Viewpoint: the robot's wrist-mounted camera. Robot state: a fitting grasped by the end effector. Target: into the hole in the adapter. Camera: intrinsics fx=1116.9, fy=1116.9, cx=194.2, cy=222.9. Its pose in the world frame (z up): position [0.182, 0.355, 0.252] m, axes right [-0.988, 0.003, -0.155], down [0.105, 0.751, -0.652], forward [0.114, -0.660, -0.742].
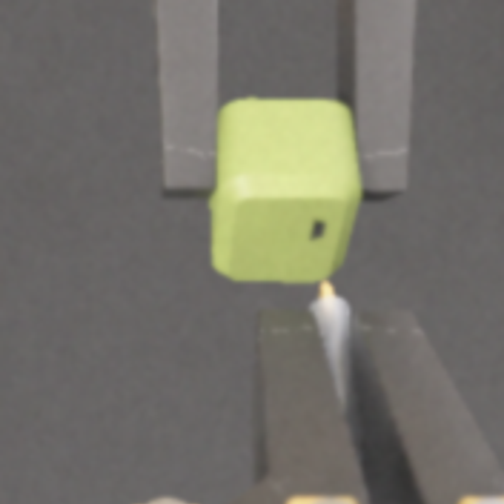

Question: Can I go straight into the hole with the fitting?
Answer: Yes. It's lined up and straight, so guide it straight in.
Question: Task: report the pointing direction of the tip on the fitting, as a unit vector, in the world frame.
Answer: [0.00, -1.00, 0.09]
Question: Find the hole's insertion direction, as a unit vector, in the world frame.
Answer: [0.00, -1.00, 0.09]
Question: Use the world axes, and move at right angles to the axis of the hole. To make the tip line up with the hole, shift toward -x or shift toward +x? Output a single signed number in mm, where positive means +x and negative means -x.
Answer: 0
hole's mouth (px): (318, 230)
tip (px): (324, 285)
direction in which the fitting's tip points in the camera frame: [-0.02, -0.81, 0.59]
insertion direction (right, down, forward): [-0.02, -0.81, 0.59]
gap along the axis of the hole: 9 mm
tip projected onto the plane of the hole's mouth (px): (318, 229)
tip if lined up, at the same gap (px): (323, 285)
